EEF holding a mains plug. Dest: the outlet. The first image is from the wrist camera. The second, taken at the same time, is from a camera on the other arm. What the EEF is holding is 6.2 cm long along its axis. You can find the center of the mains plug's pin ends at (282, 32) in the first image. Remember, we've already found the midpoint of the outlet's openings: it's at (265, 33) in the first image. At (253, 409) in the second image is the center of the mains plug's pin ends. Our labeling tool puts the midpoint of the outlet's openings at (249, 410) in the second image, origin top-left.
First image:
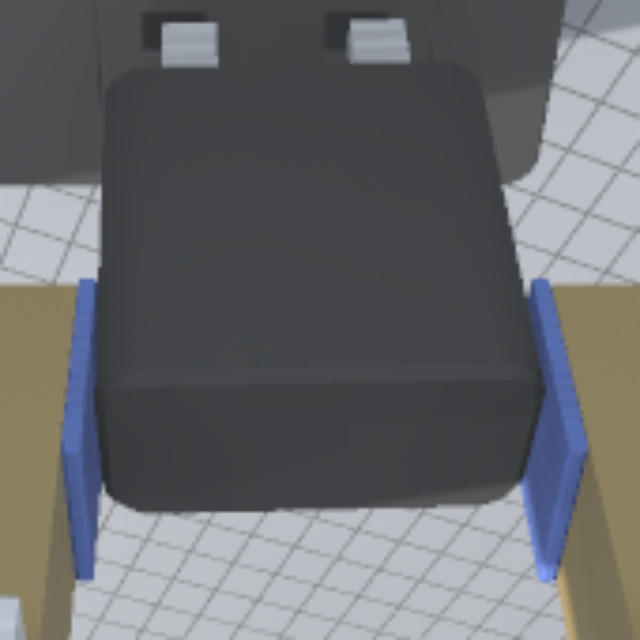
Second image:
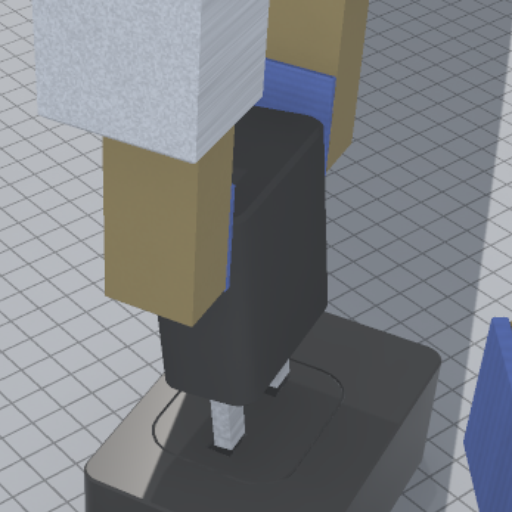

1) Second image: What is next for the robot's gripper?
Swing the mains plug's back end 6.4° right, pivoting on its tip. Shift the mains plug 1 mm left and 2 mm away from the camera. Then slide it straight in.
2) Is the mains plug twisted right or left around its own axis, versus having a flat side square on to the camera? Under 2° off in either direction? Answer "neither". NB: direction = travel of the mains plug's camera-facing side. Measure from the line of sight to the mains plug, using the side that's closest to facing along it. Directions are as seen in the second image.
Left
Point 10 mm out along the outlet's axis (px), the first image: (267, 78)
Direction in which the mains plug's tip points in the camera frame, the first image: [-0.03, -0.78, 0.63]
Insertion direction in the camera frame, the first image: [0.00, -0.71, 0.71]
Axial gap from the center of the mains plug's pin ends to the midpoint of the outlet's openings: 3 mm
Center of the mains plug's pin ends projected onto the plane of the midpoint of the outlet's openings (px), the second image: (252, 418)
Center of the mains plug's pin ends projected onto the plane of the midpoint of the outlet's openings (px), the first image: (281, 20)
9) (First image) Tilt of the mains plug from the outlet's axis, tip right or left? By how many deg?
Left, 1.3°
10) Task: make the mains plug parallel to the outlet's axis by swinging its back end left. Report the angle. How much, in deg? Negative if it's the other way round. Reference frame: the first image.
1.3
